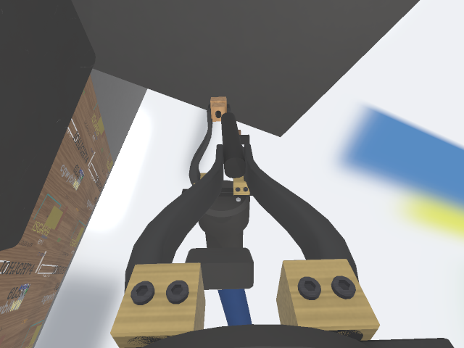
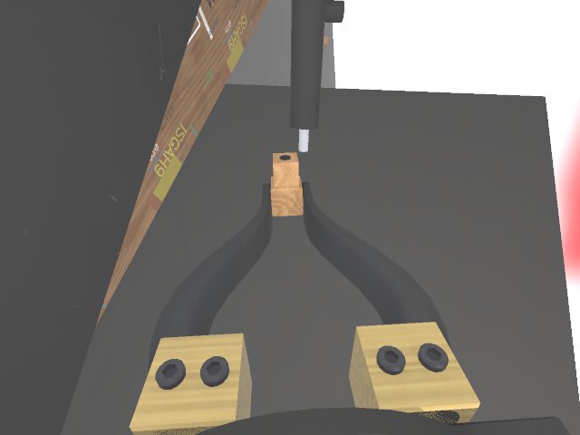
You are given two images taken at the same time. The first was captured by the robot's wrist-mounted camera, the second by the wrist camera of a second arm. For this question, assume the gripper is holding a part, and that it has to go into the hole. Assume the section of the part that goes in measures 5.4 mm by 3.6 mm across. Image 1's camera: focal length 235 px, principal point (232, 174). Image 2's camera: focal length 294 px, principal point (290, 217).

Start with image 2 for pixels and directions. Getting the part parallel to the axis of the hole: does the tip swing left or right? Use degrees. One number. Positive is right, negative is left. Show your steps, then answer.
Tip at (303, 150)
30 mm back along its center line: (306, 67)
If it were straight, that would be at (303, 67)
The difference has a component of 3.1 px right
At about 2.82 px/mm, that's 3.1 / 2.82 = 1.1 mm
Its rear end leans asin(1.1 / 30) = 2° that way, so its tip points left
Answer: 2
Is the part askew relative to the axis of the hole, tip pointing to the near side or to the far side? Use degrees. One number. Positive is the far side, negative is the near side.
-1
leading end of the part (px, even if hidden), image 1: (227, 116)
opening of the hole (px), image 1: (218, 114)
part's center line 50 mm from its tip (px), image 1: (231, 142)
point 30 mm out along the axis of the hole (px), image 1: (217, 129)
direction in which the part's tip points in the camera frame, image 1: [-0.06, -0.53, 0.84]
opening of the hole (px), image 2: (285, 157)
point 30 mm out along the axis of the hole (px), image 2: (282, 77)
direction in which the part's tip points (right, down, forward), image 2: [-0.01, 0.87, 0.49]
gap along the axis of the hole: 3.0 mm
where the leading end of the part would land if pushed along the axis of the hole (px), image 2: (303, 157)
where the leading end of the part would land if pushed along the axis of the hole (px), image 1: (227, 114)
